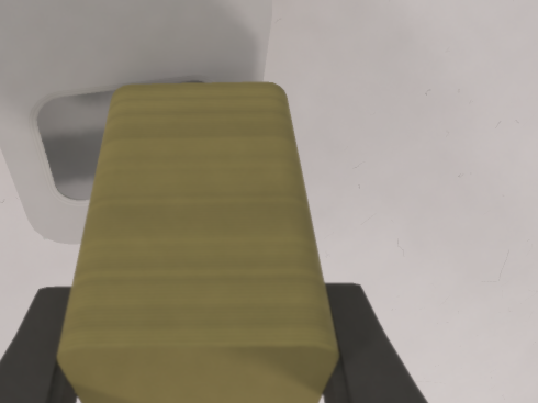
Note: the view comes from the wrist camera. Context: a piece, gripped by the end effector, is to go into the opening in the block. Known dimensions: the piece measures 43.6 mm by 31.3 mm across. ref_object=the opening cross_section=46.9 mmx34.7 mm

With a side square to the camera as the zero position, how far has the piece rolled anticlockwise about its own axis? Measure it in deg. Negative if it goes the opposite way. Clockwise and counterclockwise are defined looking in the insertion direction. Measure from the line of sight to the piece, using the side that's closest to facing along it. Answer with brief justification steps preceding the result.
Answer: Across its tip, its midline runs from (119, 137) to (280, 134)
Square to the camera, that would run from (119, 135) to (280, 136)
So it's rolled about 1° anticlockwise
So: 1
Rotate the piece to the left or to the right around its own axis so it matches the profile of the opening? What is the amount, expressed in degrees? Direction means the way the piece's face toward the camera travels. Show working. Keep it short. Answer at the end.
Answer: Across its tip, its midline runs from (119, 137) to (280, 134)
Matched to the opening, that would run from (118, 134) to (280, 137)
So it's rolled about 3° to the left
So: Right, 3 deg
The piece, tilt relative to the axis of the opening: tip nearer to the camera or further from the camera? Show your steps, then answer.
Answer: If it were straight, the piece would be seen about 40° from end-on
It's seen about 37° from end-on
Its tail end leans 40 - 37 = 3° nearer to the camera, so its tip points further from the camera
So: Further
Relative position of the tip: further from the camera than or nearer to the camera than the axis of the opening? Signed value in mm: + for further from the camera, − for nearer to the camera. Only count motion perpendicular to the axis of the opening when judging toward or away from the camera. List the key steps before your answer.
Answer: Tip at (199, 136), opening at (135, 147)
Gap along the axis ≈ 5.7 mm
Pushed straight in, it lands at (194, 123)
Its miss has a component of 3.3 px nearer to the camera
Scale that way ≈ 2.98 px/mm
Offset = 3.3 / 2.98 = 1.1 mm
So: -1.1
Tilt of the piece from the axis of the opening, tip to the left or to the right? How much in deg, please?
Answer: Right, 14 deg
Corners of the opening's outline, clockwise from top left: (30, 102), (221, 79), (214, 181), (60, 206)
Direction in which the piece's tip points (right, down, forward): [0.00, -0.78, 0.63]
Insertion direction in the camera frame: [-0.26, -0.76, 0.59]
